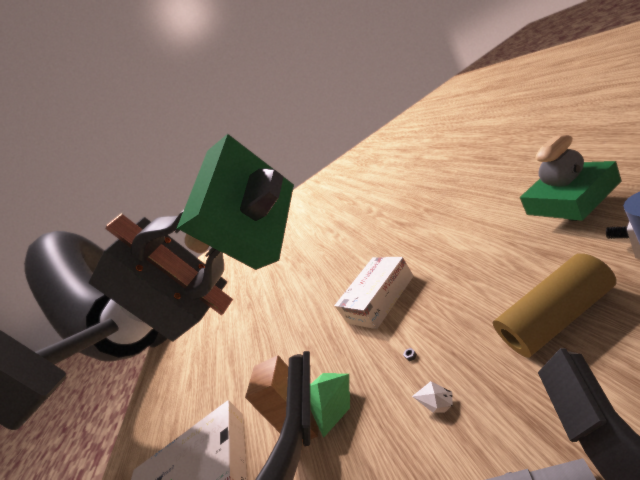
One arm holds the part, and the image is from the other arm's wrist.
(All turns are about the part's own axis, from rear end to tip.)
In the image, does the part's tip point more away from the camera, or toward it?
Toward
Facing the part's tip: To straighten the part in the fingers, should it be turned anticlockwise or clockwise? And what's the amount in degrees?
20° clockwise
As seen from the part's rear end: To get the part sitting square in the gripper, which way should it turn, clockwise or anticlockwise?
Anticlockwise
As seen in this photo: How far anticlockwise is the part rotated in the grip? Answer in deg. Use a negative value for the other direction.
20
